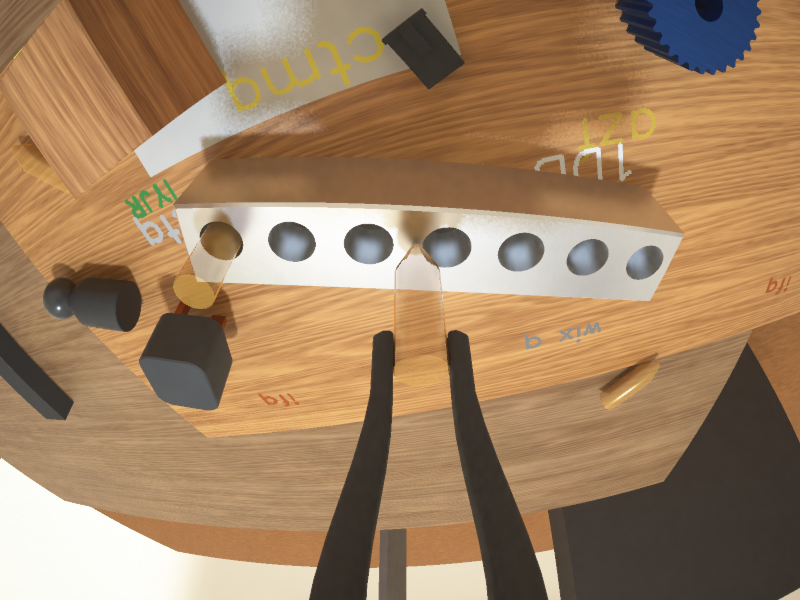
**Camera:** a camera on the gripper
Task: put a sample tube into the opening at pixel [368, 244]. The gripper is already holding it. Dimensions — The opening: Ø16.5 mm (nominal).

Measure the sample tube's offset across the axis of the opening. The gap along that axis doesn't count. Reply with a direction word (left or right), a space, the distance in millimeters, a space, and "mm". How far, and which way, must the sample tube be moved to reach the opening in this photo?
left 15 mm
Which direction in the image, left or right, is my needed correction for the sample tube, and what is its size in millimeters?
Left, 15 mm
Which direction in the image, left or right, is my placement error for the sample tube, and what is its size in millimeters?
Right, 15 mm
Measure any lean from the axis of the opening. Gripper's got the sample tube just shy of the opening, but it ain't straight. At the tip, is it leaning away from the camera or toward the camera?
Toward
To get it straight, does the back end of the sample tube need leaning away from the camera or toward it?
Toward the camera
